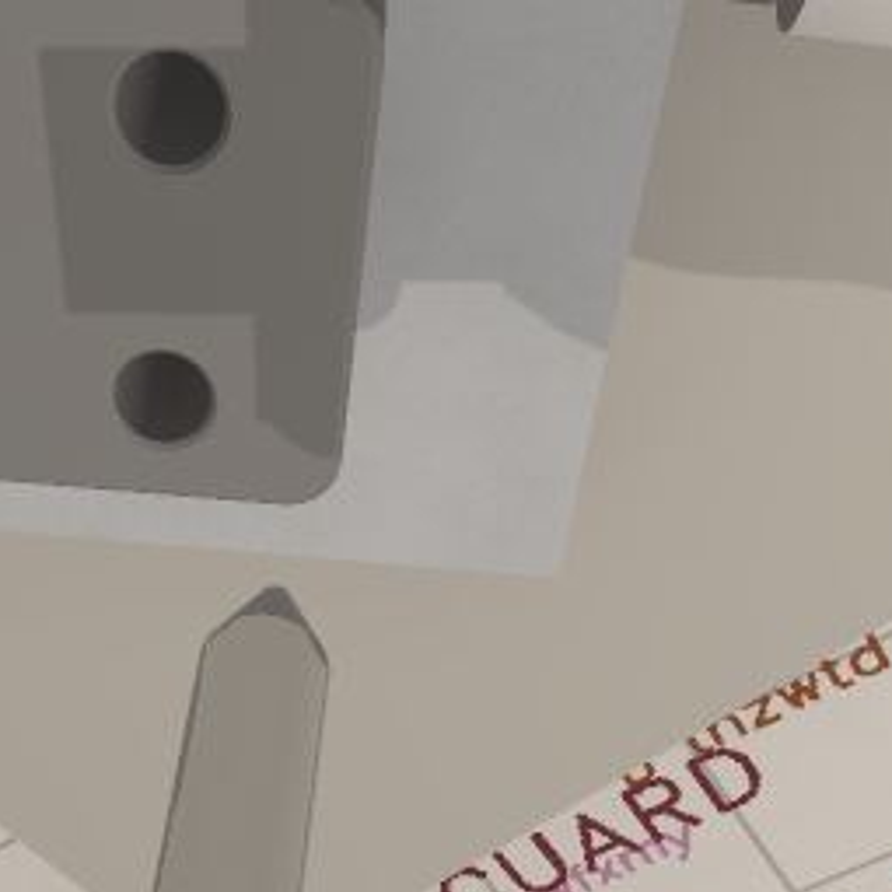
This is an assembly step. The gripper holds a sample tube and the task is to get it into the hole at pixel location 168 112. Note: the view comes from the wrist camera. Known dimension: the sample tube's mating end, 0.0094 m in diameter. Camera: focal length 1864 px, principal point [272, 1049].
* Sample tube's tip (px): [275, 598]
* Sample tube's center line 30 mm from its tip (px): [230, 878]
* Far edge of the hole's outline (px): [163, 167]
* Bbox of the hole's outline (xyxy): [113, 53, 224, 168]
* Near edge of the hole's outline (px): [174, 53]
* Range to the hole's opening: 18.9 cm
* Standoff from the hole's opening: 58 mm
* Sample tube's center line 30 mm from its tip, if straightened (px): [253, 879]
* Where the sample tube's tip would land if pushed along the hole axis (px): [304, 233]
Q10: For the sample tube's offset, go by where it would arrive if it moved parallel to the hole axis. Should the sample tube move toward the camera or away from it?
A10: toward
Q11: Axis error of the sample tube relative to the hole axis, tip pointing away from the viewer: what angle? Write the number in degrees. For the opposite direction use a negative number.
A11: 0
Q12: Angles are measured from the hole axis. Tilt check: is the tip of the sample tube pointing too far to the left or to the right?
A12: right
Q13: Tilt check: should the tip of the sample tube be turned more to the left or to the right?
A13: left
